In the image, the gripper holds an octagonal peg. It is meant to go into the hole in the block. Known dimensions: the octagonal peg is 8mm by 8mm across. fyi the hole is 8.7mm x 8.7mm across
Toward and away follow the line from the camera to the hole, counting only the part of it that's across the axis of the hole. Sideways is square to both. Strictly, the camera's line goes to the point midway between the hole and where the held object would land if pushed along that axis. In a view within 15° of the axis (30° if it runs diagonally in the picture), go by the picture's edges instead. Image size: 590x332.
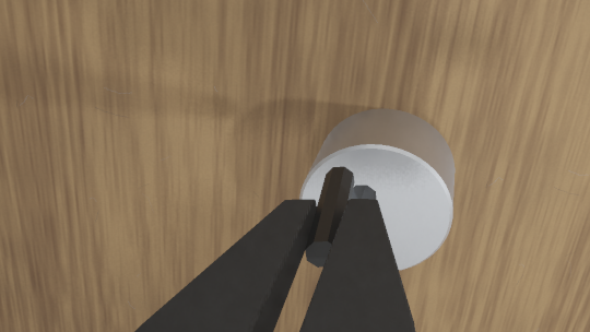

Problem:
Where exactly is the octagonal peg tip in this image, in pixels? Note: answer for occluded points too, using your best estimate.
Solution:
(340,178)
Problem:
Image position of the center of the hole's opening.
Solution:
(362,196)
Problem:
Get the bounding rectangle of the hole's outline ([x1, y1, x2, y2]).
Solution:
[348, 184, 376, 207]
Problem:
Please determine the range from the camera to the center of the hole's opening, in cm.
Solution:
19.6 cm
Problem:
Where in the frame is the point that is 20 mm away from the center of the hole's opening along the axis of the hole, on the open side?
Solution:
(351,232)
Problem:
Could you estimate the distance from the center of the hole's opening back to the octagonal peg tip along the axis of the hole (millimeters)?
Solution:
11 mm
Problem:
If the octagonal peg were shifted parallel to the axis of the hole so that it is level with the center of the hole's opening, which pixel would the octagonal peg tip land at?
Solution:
(347,159)
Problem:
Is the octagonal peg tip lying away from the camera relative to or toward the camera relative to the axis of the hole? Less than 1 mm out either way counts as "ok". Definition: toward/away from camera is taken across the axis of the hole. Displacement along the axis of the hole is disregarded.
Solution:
Toward
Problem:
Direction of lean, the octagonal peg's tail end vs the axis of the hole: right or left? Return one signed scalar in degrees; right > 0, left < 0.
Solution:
5
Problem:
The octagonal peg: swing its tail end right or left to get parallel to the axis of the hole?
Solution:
Left
